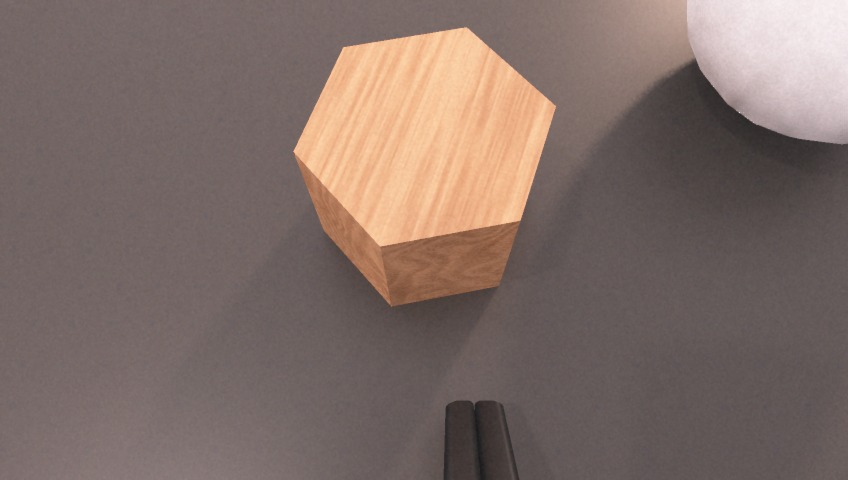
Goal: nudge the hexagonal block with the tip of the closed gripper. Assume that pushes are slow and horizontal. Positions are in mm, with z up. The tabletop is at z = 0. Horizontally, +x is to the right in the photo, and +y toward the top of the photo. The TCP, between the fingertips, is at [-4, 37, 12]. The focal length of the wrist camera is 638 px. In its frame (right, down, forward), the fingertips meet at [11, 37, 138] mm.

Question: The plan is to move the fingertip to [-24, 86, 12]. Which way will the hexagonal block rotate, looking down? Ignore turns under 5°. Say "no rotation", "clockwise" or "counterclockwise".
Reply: clockwise

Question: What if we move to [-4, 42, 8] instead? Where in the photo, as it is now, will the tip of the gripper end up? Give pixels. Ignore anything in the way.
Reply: [472, 387]

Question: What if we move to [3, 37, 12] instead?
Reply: [508, 409]
